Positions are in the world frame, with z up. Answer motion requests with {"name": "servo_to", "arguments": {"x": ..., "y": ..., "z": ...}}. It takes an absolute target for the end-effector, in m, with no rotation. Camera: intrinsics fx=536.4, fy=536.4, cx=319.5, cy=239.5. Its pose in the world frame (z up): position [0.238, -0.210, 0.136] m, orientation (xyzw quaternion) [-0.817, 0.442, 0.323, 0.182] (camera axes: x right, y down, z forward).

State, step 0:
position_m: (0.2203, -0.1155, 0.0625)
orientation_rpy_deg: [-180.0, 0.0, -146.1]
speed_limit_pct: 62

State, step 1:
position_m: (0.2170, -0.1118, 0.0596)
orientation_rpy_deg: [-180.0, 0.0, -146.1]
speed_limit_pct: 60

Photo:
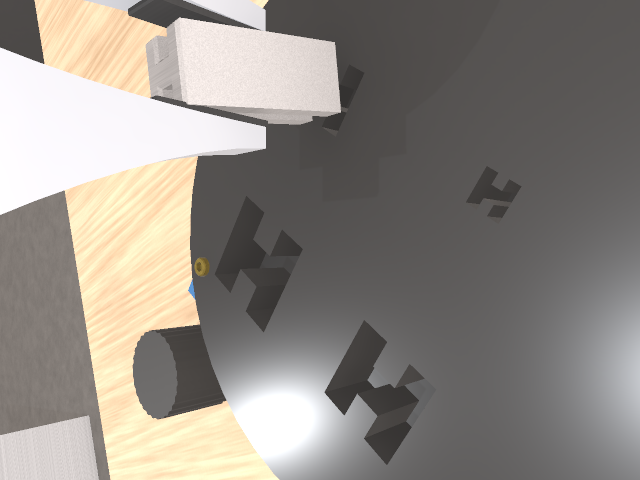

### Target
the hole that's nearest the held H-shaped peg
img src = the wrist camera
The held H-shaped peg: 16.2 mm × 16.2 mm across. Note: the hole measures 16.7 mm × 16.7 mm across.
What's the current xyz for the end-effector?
(0.2170, -0.1118, 0.0596)

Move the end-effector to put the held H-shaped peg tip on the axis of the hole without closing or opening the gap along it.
{"name": "servo_to", "arguments": {"x": 0.2162, "y": -0.1118, "z": 0.0596}}

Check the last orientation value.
[-180.0, 0.0, -146.1]
